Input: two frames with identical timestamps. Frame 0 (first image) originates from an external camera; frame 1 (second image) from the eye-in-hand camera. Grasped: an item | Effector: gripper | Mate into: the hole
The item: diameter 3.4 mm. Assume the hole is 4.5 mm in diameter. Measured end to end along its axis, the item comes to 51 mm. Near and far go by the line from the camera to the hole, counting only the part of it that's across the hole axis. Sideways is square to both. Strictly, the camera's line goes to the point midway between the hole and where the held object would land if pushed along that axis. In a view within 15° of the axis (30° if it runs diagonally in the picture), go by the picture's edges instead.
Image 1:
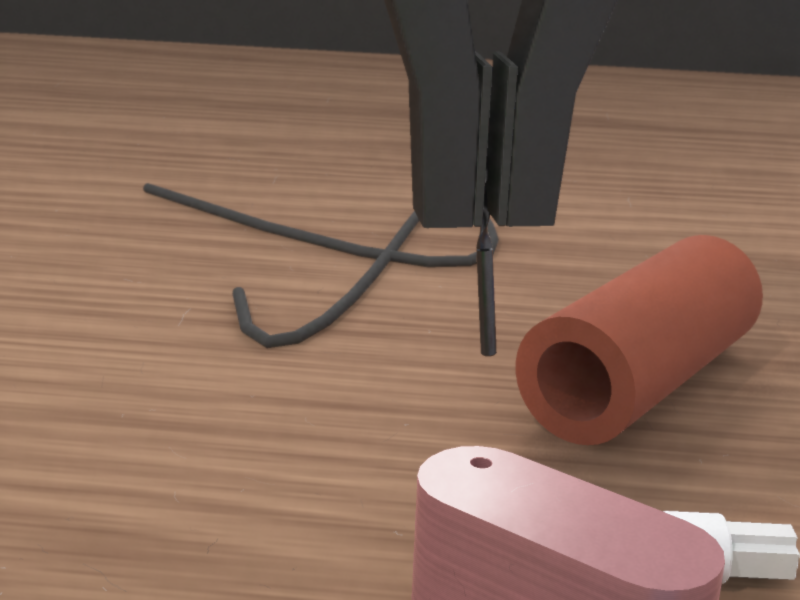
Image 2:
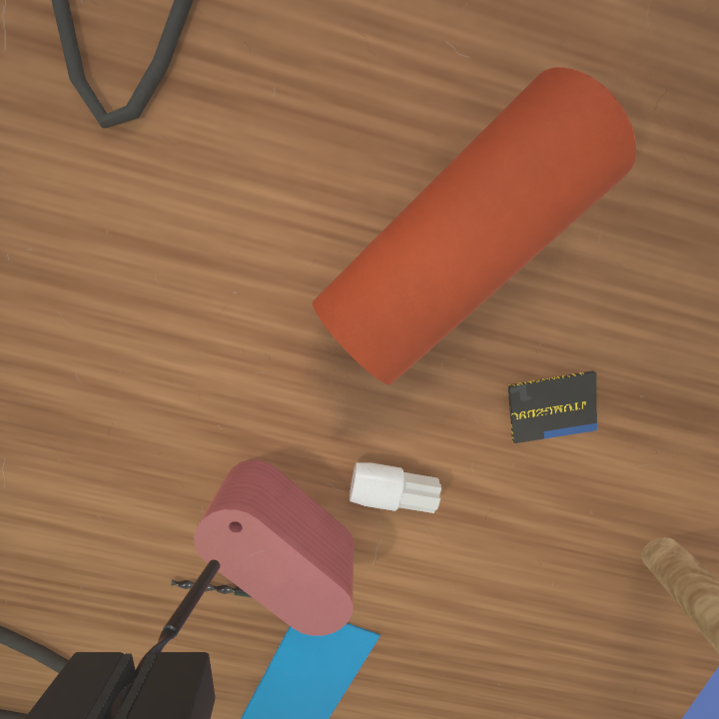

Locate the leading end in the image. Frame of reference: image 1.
[488, 354]
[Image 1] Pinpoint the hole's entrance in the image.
[481, 462]
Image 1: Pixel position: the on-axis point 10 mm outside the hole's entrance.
[484, 420]
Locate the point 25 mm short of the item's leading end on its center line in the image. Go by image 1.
[483, 237]
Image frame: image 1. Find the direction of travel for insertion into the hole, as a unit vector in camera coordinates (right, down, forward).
[-0.04, 0.92, 0.38]
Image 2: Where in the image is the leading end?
[214, 564]
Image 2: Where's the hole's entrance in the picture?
[235, 527]
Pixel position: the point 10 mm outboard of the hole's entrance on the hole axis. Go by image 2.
[225, 550]
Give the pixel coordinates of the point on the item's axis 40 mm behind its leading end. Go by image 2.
[113, 716]
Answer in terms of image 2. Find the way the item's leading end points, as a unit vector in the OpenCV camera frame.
[0.07, -0.14, 0.99]
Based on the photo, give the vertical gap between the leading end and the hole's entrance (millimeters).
22.1 mm
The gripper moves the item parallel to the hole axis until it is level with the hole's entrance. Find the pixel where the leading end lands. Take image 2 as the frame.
[238, 511]
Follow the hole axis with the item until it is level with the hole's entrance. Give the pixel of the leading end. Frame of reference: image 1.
[482, 447]
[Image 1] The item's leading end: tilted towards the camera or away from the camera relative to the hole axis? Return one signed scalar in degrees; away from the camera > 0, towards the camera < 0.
-7
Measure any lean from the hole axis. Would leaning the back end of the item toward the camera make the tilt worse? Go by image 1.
No
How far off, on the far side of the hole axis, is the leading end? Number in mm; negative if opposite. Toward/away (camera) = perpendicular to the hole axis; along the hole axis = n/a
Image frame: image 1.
6.5
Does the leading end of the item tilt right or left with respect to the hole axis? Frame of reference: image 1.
right
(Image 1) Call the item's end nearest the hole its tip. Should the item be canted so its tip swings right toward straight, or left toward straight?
Left
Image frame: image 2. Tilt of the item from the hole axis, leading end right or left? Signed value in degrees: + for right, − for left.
7
